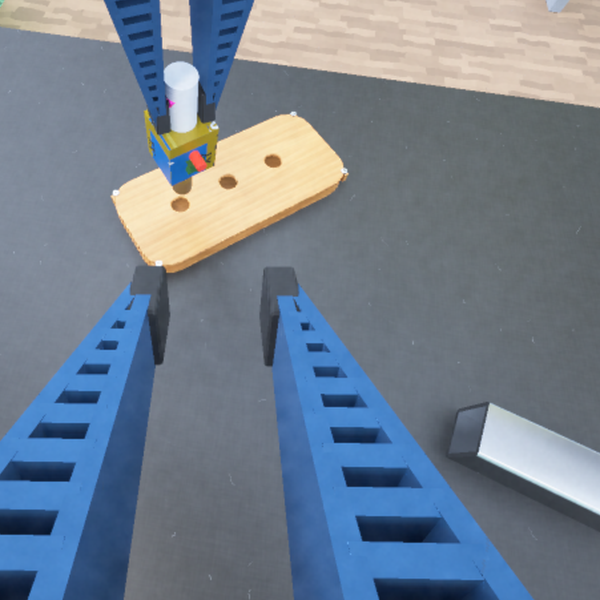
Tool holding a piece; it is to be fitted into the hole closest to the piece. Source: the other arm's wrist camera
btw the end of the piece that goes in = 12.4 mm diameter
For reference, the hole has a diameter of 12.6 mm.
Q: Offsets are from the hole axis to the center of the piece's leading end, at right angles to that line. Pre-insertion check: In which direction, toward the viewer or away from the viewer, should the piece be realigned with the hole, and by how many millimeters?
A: Away from the viewer, 5 mm

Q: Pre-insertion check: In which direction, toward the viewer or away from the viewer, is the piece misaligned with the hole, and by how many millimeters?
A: Toward the viewer, 5 mm

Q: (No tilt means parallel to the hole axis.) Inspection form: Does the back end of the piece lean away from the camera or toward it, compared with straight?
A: The back end leans 6° toward the camera.

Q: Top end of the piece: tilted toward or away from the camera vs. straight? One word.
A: toward

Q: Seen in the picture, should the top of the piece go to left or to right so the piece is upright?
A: left

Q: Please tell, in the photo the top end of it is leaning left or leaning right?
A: right

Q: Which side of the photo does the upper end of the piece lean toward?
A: The right.

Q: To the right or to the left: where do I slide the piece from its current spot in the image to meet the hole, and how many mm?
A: To the left, 2 mm

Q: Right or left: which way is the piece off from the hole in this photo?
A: It's off to the right.

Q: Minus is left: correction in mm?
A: -2 mm
